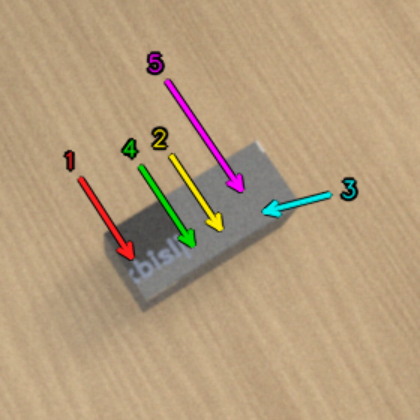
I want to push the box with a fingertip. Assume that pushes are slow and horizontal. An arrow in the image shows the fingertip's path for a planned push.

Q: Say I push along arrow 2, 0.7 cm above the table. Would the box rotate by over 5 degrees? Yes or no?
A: Yes
